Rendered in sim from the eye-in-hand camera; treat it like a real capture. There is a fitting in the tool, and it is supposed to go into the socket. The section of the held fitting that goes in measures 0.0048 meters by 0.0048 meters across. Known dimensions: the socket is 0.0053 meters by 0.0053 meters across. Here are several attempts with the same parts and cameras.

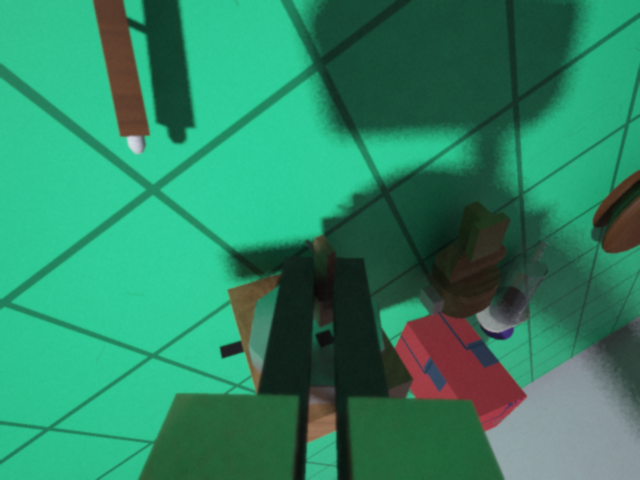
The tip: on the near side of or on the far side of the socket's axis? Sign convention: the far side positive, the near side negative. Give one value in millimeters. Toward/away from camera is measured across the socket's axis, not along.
2
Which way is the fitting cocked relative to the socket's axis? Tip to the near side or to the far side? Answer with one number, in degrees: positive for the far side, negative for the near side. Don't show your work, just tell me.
0.0
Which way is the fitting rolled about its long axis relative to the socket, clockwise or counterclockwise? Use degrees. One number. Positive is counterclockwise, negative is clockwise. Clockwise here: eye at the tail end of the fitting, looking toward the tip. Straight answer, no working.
4.5
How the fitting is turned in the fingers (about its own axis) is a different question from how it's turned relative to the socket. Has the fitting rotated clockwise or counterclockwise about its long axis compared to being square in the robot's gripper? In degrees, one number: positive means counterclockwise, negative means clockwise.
27.7
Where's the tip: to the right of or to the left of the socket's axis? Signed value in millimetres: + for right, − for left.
-1
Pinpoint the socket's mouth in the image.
(325, 338)
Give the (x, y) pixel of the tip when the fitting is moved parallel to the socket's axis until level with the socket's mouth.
(322, 332)

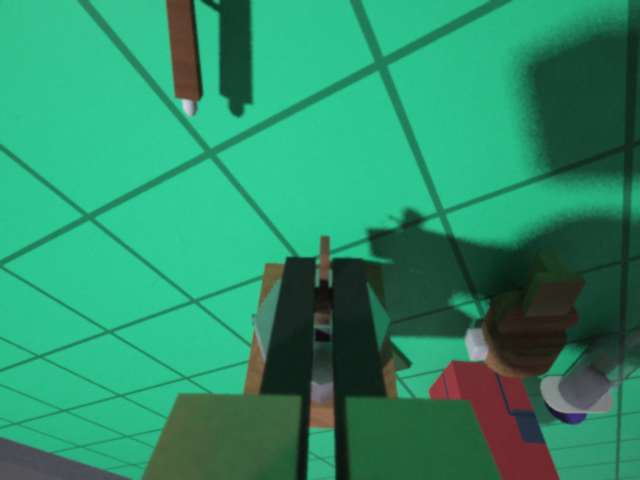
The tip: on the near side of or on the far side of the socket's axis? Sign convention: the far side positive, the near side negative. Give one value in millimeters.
1
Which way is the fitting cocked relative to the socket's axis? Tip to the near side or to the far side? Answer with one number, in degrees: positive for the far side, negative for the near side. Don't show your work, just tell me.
0.8
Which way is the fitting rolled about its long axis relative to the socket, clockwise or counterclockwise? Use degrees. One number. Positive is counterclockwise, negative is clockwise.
0.0
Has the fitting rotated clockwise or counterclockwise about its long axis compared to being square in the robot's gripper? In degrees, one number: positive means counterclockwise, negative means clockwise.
0.0
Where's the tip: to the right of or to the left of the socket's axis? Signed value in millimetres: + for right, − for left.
0
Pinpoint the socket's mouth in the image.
(322, 334)
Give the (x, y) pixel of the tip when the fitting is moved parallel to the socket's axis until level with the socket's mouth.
(322, 330)

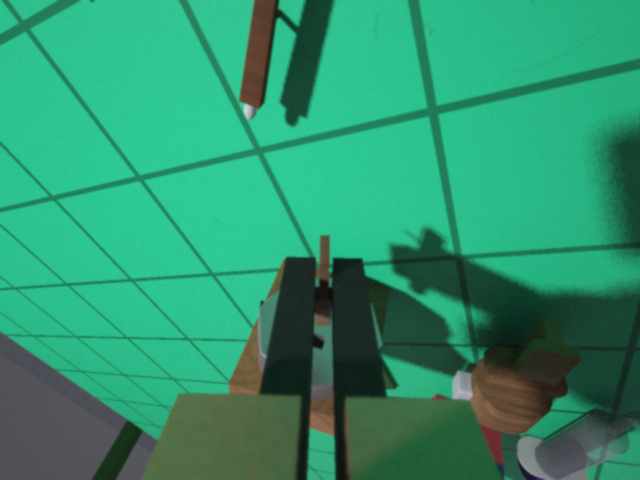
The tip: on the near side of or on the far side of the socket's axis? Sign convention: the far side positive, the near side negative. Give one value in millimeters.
-1
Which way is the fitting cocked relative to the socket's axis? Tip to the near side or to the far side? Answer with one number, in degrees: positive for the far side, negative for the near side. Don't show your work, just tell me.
-0.3
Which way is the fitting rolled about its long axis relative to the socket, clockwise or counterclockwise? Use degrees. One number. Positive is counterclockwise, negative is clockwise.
13.2
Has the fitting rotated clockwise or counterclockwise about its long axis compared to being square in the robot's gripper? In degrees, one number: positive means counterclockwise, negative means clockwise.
0.0
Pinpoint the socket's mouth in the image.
(316, 340)
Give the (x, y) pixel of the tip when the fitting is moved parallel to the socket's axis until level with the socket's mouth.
(316, 344)

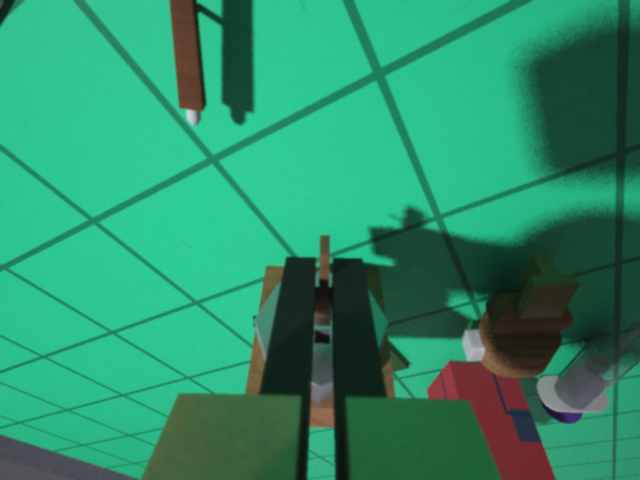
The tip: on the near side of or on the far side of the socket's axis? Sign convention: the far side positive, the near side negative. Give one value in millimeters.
0
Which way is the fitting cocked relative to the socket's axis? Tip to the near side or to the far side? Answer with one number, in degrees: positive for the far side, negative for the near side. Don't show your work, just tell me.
0.0
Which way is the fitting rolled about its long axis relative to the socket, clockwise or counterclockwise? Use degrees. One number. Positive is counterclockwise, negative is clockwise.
0.0
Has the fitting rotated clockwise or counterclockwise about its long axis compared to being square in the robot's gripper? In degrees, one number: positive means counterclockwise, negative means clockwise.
0.0
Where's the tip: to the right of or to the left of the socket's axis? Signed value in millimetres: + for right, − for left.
0
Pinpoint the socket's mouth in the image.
(322, 336)
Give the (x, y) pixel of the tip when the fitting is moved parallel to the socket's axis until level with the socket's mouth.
(322, 336)

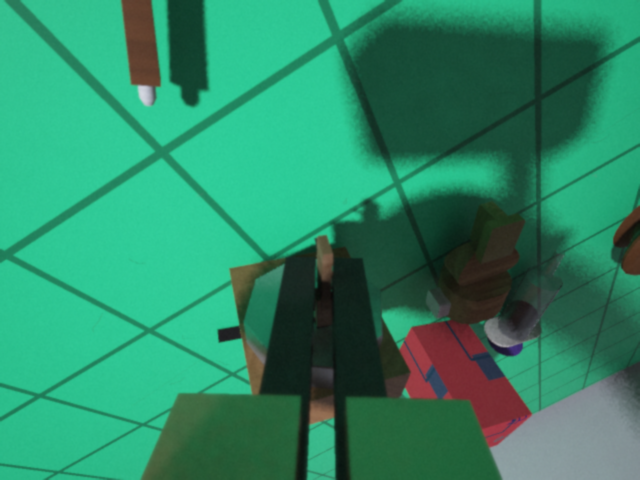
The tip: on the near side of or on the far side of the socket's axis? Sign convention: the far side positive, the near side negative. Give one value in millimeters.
0
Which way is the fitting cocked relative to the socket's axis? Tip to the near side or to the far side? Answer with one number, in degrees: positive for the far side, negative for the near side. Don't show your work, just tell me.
2.0
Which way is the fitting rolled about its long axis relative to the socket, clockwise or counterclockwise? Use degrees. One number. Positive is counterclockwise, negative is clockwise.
-6.0
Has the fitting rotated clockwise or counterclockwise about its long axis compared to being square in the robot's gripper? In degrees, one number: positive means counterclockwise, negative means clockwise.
12.5
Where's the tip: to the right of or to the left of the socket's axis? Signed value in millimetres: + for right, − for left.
0
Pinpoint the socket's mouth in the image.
(322, 320)
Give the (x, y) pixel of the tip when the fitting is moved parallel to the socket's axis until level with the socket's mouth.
(322, 320)

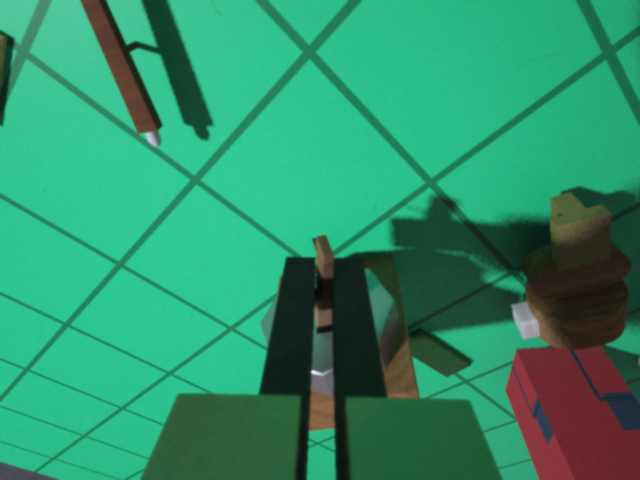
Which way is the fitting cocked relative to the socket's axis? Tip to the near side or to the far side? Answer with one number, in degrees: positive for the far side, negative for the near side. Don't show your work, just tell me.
11.6
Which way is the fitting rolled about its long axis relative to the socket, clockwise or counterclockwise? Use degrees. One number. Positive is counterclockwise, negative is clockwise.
16.3
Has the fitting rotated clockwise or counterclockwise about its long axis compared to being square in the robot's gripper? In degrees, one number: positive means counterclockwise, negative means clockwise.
16.3
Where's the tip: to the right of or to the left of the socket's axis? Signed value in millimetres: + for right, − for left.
0
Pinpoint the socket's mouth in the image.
(324, 326)
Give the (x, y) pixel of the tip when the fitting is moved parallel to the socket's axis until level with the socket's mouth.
(325, 325)

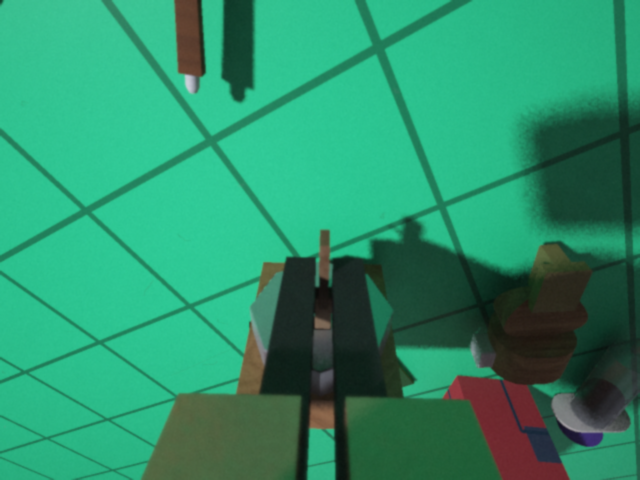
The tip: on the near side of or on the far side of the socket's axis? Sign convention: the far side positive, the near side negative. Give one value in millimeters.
0
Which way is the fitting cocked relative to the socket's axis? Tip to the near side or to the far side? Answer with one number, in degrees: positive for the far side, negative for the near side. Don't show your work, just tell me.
0.0
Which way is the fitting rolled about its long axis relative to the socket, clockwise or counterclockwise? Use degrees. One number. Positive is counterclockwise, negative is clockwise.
0.0
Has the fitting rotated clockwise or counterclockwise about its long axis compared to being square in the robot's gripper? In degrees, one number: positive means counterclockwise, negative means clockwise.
0.0
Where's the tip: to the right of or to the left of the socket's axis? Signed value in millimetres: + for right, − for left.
0
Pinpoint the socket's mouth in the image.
(322, 323)
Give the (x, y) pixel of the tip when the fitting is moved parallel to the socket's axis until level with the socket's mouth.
(322, 323)
